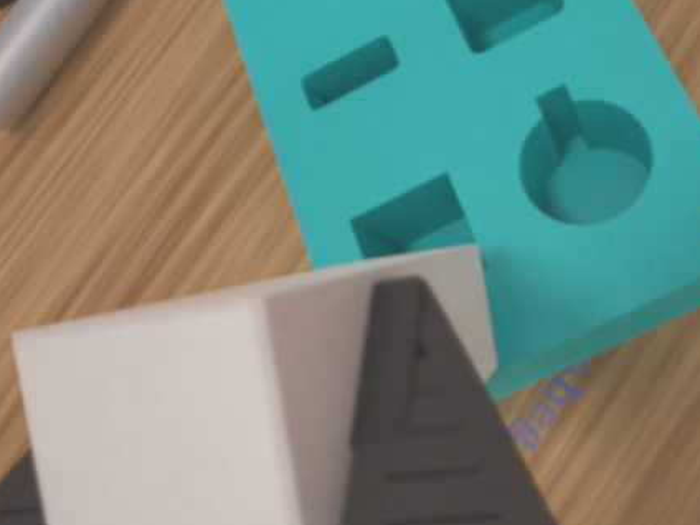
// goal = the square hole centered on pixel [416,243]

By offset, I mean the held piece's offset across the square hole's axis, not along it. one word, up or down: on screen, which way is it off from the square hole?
down
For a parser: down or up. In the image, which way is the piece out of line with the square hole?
down
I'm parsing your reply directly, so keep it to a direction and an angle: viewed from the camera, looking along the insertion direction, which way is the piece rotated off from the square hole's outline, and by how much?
clockwise 18.0°
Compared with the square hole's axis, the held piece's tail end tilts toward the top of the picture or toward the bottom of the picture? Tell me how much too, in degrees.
Down, 18.6°
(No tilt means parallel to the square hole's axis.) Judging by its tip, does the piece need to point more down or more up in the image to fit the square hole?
down
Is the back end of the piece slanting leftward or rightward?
It slants rightward.
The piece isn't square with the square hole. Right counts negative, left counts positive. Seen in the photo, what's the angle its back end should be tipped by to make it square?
2.5°
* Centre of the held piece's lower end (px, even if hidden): [429, 312]
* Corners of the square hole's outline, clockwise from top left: [348, 220], [446, 170], [488, 269], [384, 318]
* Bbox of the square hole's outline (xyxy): [348, 170, 488, 318]
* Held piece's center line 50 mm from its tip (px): [287, 386]
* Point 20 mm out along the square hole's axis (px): [373, 211]
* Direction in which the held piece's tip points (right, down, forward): [0.17, -0.08, 0.98]
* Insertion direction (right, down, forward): [0.23, 0.24, 0.94]
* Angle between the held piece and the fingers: 48.7°
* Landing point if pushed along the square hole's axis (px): [447, 322]
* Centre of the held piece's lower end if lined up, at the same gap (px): [396, 228]
